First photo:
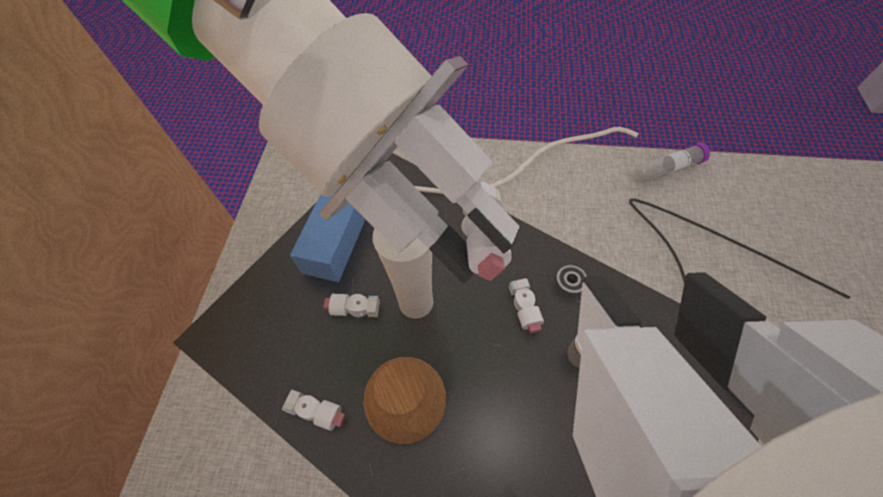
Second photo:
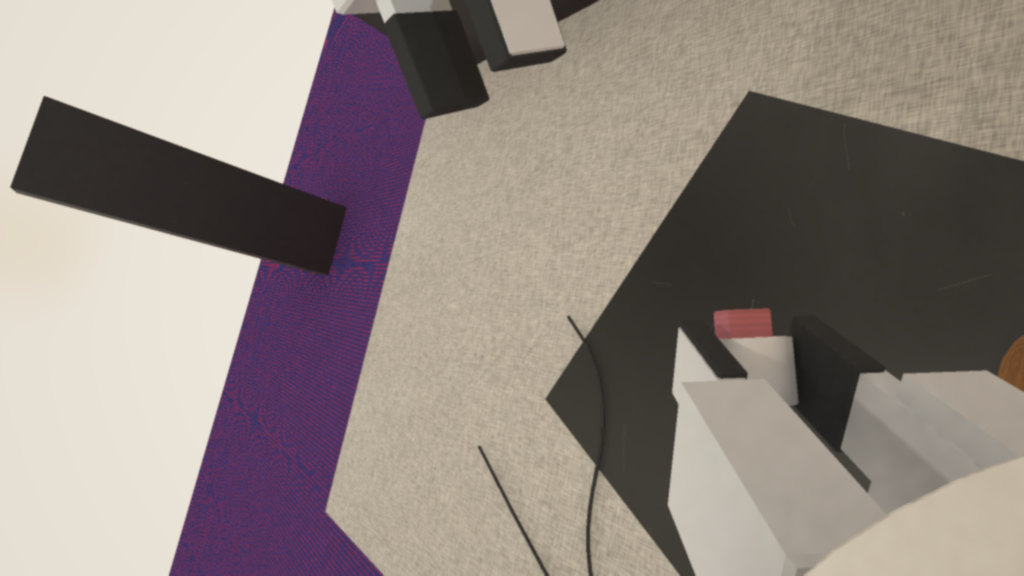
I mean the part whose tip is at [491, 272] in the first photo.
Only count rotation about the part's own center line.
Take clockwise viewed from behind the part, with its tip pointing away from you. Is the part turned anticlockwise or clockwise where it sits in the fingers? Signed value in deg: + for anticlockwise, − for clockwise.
-6
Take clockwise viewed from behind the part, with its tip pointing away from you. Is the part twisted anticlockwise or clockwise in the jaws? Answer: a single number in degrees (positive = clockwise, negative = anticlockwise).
6
